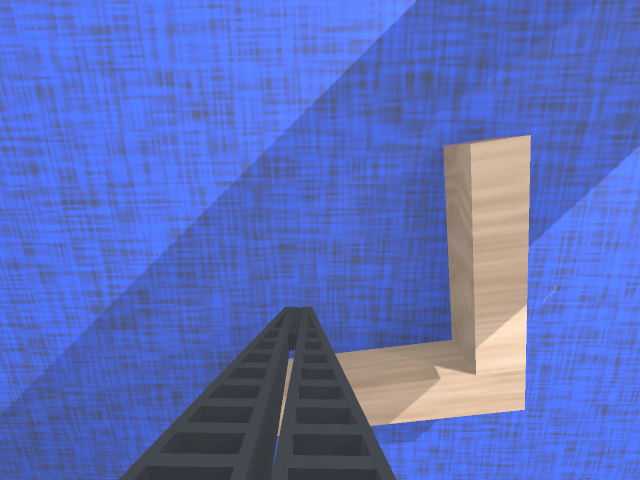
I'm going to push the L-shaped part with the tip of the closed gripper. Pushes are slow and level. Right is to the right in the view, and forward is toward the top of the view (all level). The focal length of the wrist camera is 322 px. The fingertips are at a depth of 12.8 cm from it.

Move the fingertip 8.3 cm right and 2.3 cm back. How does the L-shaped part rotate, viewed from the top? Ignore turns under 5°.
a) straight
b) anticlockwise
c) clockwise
a

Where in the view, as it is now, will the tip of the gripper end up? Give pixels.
(501, 367)
